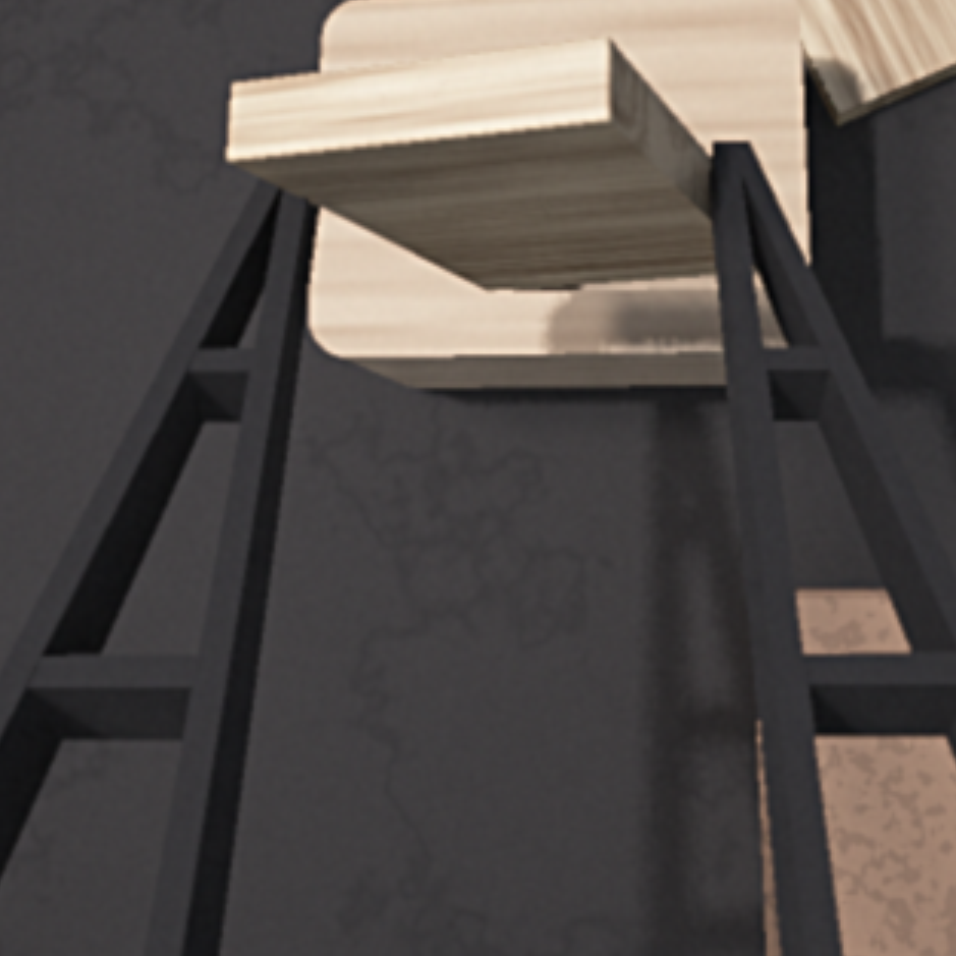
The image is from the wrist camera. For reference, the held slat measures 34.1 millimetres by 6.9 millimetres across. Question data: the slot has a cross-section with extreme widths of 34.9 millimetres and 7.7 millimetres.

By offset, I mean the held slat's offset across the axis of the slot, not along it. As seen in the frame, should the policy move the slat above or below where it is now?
Above

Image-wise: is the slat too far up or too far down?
Too far down

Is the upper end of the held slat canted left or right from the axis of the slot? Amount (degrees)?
Left, 11°

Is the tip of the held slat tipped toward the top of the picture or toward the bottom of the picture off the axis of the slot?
Down

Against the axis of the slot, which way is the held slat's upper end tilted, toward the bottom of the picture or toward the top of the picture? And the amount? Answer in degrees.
Up, 2°
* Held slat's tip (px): [620, 254]
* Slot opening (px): [638, 261]
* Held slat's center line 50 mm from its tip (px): [452, 131]
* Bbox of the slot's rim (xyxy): [513, 231, 766, 292]
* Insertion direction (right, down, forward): [0.15, 0.23, 0.96]
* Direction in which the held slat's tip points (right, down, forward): [0.33, 0.25, 0.91]
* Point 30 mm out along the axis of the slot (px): [614, 213]
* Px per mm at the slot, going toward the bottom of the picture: 7.1

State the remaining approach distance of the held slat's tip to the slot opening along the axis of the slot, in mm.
Hard to tell from nearly end-on: probably 11 to 32 mm. A look from the side would settle it.
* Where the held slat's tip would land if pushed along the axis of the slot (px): [641, 293]
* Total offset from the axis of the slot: 4 mm
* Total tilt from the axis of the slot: 11°
